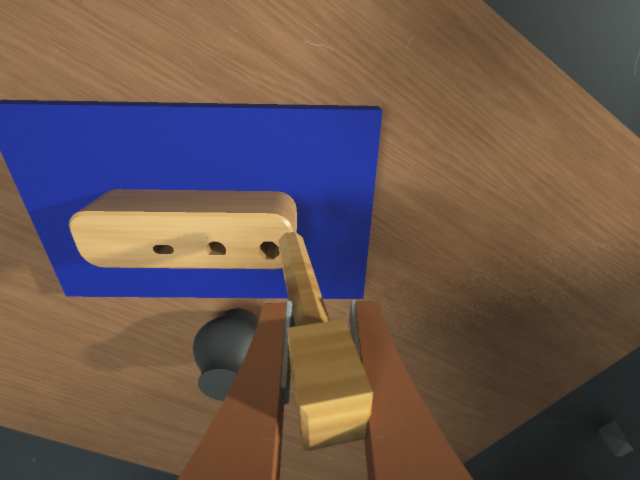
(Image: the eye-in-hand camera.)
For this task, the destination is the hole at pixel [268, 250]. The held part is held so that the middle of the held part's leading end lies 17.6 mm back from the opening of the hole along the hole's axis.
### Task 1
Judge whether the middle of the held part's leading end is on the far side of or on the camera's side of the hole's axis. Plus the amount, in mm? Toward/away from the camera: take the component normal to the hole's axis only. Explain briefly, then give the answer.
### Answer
Tip at (290,243), hole at (268,250)
Gap along the axis ≈ 17.6 mm
Pushed straight in, it lands at (294,218)
Its miss has a component of 36.6 px towards the camera
Scale that way ≈ 2.39 px/mm
Offset = 36.6 / 2.39 = 15.3 mm
So: camera's side, 15.3 mm
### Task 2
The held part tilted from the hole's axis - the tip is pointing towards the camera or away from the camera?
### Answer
away
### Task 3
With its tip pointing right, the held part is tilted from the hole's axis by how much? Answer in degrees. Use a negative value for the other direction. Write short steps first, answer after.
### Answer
Tip at (290,243)
50 mm back along its center line: (324,375)
If it were straight, that would be at (271,381)
The difference has a component of 50.7 px right
At about 5.42 px/mm, that's 50.7 / 5.42 = 9.4 mm
Its back end leans asin(9.4 / 50) = 11° that way, so its tip points left
So: -11
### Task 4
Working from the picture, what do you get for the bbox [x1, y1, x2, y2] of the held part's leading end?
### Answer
[278, 231, 302, 253]
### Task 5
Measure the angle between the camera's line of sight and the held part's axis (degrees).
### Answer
30°
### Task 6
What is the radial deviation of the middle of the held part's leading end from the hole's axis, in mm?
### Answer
16.8 mm
